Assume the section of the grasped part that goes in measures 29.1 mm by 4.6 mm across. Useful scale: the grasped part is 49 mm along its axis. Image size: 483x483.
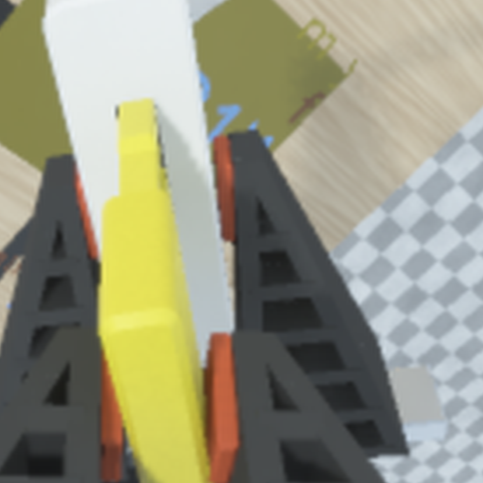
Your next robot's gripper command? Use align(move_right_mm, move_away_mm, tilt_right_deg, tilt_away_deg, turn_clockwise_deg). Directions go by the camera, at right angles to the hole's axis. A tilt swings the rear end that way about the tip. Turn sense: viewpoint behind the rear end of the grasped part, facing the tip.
align(0.0, 2.4, 0, 0, 0)

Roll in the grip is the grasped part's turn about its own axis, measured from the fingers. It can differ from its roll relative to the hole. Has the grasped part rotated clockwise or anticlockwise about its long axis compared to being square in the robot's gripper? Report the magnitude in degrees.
Anticlockwise, 13 deg

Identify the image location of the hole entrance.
x=152, y=198

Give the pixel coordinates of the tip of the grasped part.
x=151, y=186

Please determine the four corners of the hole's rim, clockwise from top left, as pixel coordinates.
x=113, y=105, x=153, y=98, x=186, y=279, x=151, y=284

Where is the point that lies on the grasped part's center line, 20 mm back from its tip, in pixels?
x=156, y=272

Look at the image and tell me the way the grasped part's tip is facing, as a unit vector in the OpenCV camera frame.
[0.02, -0.69, 0.72]

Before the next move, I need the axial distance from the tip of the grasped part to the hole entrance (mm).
1 mm

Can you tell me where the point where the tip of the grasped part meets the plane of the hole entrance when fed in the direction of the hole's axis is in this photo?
x=151, y=183

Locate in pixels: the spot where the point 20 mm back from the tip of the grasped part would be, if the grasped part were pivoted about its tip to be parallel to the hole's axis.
x=156, y=271
